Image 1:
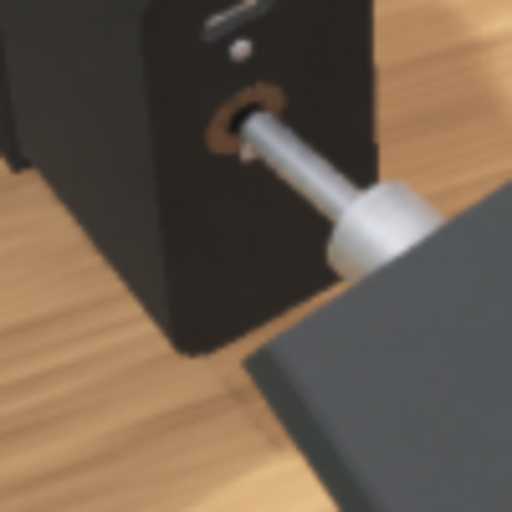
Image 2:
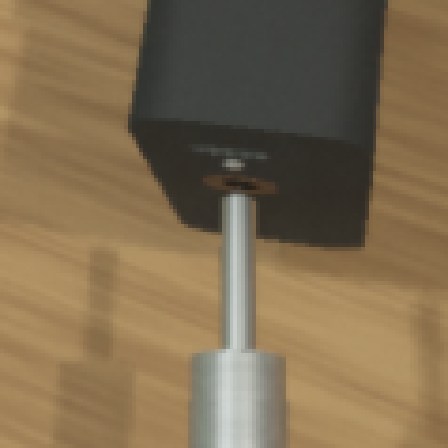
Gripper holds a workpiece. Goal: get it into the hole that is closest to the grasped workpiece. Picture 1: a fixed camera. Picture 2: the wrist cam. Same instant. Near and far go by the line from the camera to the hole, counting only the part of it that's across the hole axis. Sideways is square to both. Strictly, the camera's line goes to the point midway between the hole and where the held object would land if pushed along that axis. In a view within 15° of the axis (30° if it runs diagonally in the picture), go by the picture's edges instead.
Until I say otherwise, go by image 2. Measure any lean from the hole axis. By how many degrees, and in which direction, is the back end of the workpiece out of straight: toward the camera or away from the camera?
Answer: 4°, toward the camera
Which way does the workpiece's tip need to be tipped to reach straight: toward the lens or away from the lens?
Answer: Toward the lens, by 4°.
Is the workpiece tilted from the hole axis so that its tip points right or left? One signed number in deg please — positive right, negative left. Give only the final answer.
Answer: -7
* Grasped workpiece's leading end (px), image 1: (252, 124)
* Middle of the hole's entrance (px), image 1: (245, 119)
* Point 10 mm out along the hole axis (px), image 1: (299, 185)
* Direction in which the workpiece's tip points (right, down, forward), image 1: [-0.67, -0.50, 0.55]
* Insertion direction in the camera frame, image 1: [-0.57, -0.60, 0.56]
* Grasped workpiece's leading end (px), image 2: (238, 195)
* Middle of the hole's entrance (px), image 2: (240, 184)
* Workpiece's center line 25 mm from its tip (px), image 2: (238, 427)
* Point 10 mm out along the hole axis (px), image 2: (229, 271)
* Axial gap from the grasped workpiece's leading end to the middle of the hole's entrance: 1.4 mm
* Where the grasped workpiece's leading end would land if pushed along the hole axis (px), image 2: (239, 183)
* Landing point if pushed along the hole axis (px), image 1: (244, 115)
